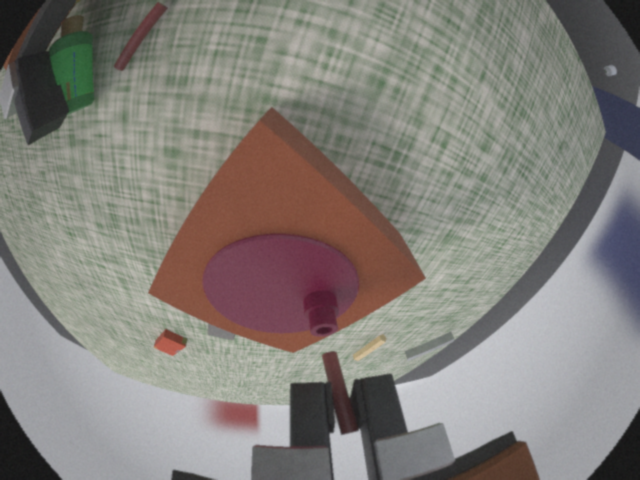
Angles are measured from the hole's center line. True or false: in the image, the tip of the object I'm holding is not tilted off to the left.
False
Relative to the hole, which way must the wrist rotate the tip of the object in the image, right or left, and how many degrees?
Right, 4 degrees
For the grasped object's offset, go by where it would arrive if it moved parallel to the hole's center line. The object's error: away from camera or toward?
Away from the camera.
